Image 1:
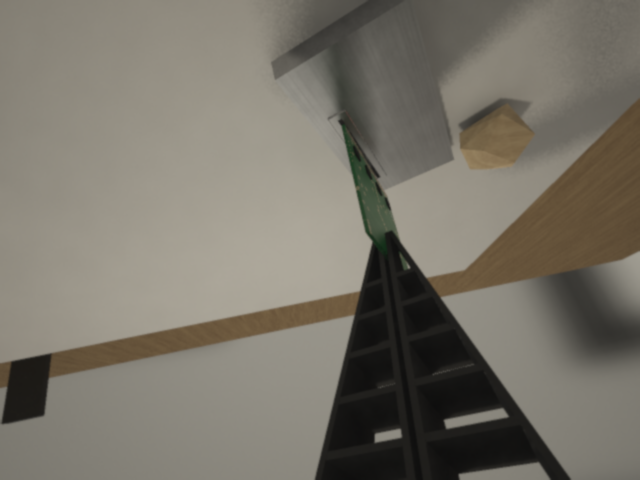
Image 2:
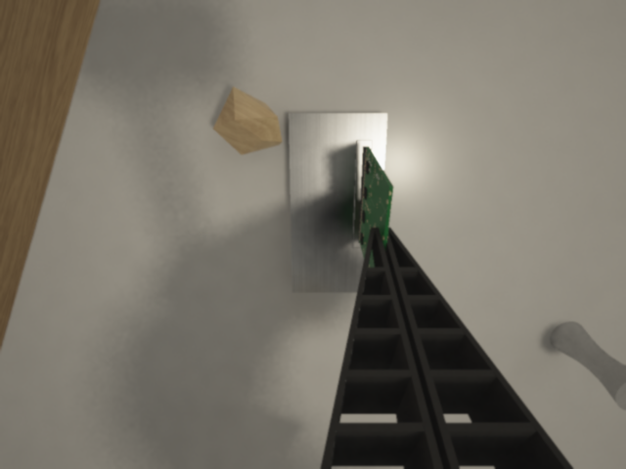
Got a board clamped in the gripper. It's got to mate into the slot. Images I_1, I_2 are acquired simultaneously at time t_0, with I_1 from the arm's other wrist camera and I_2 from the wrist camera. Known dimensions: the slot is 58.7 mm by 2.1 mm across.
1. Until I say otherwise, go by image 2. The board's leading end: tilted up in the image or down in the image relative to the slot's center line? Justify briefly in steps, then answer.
Leading end at (363,196)
30 mm back along its center line: (371,219)
If it were straight, that would be at (372,208)
The difference has a component of 11.1 px down in the image
At about 1.96 px/mm, that's 11.1 / 1.96 = 5.7 mm
Its tail end leans asin(5.7 / 30) = 11° that way, so its leading end points up in the image
Final answer: up
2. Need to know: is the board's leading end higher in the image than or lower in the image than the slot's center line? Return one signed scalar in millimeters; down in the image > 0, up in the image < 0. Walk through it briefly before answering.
Leading end at (363,196), slot at (362,196)
Gap along the axis ≈ 6.9 mm
Pushed straight in, it lands at (361,194)
Its miss has a component of 2.5 px up in the image
Scale that way ≈ 1.66 px/mm
Offset = 2.5 / 1.66 = 1.5 mm
Final answer: -1.5
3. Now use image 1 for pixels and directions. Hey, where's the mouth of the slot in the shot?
(362,152)
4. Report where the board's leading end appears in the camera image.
(366,164)
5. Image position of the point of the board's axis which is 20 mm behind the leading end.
(374,192)
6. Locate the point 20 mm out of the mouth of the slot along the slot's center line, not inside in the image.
(372,183)
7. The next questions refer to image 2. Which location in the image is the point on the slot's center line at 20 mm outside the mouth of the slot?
(367,203)
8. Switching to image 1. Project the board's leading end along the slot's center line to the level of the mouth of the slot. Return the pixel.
(363,153)
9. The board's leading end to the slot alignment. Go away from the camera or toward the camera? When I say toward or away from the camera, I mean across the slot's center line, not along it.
toward
